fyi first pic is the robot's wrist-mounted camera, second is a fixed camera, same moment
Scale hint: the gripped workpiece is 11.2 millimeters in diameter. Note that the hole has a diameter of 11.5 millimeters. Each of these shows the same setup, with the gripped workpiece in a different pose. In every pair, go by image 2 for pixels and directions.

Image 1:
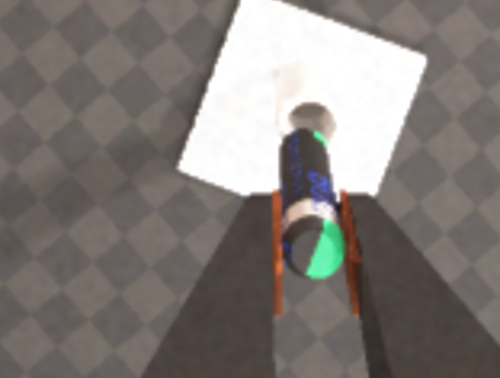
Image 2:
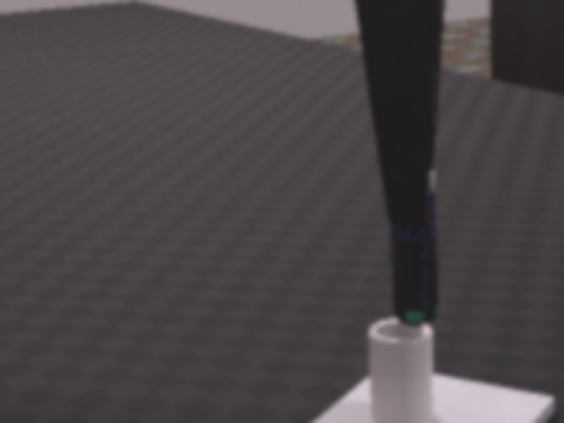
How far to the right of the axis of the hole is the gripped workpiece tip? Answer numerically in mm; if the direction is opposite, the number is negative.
3.8

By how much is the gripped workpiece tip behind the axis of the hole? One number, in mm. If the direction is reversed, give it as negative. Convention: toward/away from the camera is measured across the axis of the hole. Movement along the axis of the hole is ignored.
-2.2

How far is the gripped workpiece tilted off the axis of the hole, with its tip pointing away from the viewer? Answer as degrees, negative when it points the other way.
0
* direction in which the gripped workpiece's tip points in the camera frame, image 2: [0.04, 0.99, 0.12]

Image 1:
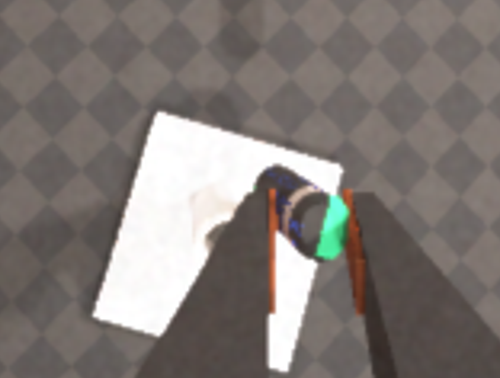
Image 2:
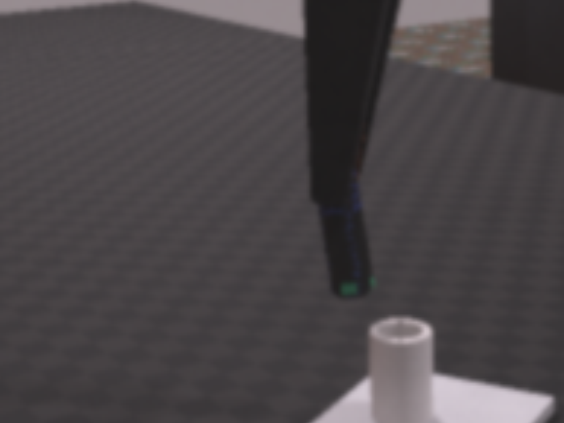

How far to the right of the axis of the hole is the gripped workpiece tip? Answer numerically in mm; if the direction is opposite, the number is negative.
-11.2

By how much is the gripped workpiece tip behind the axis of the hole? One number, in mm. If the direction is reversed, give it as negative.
12.1

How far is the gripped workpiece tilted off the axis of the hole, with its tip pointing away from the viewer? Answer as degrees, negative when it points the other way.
-7
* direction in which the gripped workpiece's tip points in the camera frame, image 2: [0.16, 0.99, -0.02]
